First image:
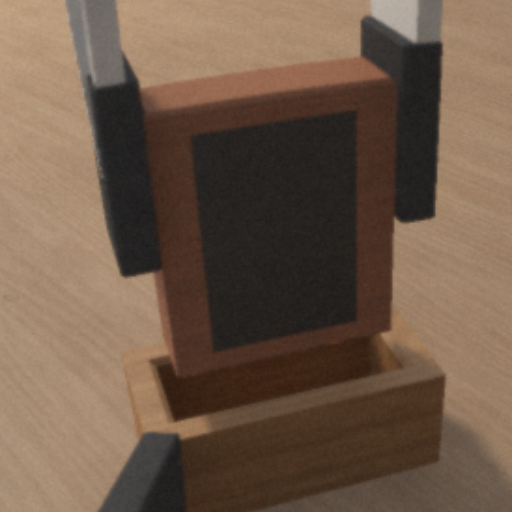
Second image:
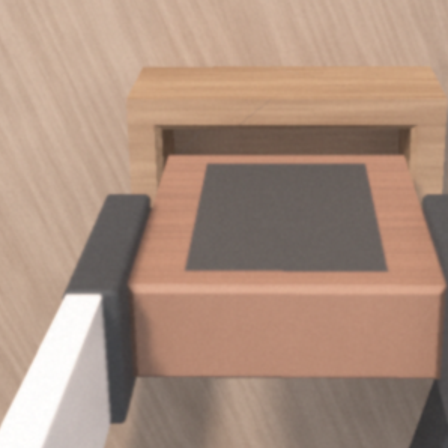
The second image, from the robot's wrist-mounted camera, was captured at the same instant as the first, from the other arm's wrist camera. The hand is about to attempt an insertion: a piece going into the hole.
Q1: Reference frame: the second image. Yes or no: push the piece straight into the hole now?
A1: Yes. It's lined up and straight, so slide it straight in.
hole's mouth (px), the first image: (278, 362)
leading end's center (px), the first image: (276, 336)
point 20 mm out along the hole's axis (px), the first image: (273, 282)
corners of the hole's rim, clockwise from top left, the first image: (154, 361), (369, 314), (404, 363), (173, 418)
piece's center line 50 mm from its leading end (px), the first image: (263, 107)
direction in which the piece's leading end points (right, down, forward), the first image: [0.01, 0.77, 0.63]
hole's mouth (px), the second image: (286, 178)
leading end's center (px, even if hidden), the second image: (286, 190)
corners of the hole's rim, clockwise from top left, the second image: (160, 131), (412, 130), (408, 223), (164, 223)
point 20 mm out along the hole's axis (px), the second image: (286, 218)
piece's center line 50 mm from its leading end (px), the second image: (286, 317)
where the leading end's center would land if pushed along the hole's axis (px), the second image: (286, 178)
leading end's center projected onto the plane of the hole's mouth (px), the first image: (278, 362)
